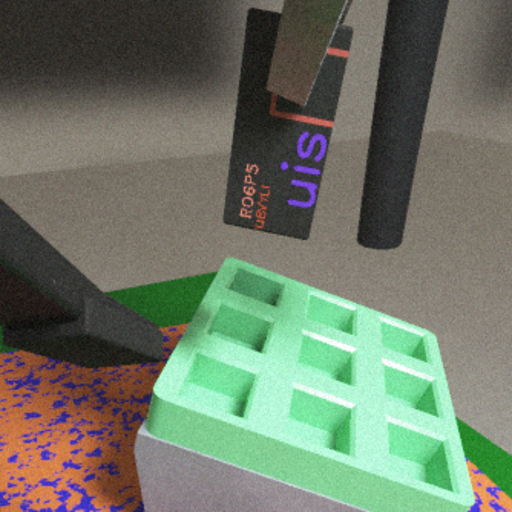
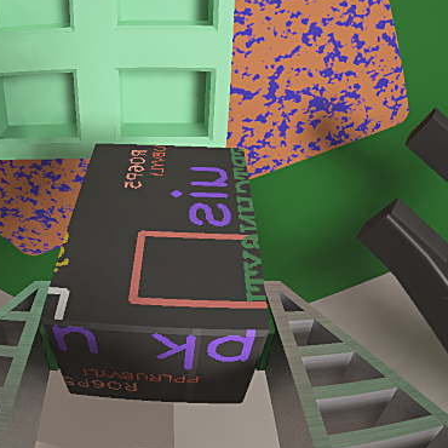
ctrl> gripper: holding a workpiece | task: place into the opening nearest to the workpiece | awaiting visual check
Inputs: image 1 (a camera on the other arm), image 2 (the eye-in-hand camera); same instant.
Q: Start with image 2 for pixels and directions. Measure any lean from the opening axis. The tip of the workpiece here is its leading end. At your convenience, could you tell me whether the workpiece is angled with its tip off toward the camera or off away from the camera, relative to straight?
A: Toward
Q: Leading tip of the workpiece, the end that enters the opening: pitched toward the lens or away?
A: Toward the lens
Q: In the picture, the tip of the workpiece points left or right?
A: right
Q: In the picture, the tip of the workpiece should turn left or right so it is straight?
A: left
